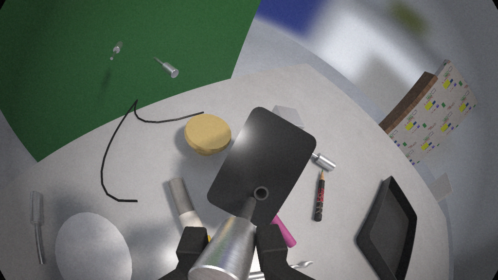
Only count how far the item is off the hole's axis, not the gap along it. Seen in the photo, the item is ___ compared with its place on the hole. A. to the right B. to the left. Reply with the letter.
B
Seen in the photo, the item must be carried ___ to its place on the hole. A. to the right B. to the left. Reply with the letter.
A
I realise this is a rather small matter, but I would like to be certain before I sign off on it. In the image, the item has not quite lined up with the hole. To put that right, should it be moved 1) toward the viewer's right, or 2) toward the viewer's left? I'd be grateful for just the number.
1
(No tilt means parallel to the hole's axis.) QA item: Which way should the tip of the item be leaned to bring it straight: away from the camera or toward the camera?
The tip should be leaned 2° toward the camera.
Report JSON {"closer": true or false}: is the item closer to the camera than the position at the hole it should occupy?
{"closer": false}
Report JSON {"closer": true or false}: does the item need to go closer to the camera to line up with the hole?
{"closer": true}
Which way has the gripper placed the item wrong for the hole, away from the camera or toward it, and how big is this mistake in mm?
Away from the camera, 3.7 mm.
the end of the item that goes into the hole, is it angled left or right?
right
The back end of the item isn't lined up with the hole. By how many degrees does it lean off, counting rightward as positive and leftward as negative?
-8°
